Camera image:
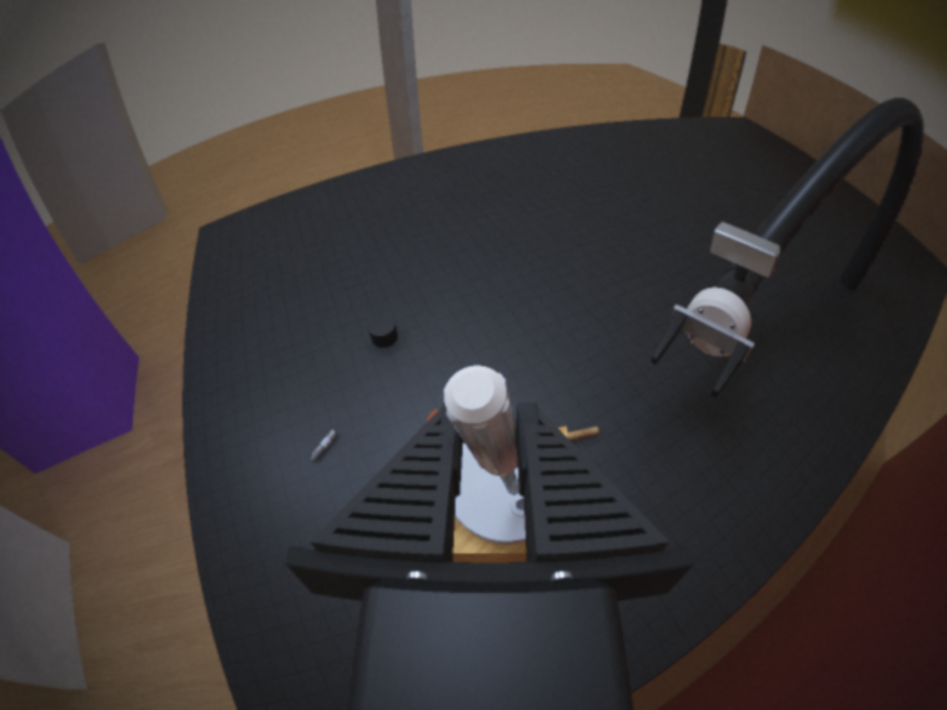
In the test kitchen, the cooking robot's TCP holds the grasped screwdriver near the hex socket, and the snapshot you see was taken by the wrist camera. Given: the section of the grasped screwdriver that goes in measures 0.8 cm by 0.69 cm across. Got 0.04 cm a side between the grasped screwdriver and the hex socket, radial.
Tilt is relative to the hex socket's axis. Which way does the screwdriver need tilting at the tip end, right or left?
Left

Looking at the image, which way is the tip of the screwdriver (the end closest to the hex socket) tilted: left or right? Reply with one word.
right

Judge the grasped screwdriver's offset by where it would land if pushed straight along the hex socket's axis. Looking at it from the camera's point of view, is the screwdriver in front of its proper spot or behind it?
behind

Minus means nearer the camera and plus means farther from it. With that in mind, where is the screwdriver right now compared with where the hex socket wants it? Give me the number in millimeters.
+2.1 mm

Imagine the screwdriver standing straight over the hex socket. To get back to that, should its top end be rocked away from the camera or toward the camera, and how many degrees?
Away from the camera, 10 degrees.

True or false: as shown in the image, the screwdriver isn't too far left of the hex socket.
False

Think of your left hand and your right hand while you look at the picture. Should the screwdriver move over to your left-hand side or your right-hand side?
It should move over to the right-hand side.

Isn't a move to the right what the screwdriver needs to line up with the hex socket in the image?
Yes
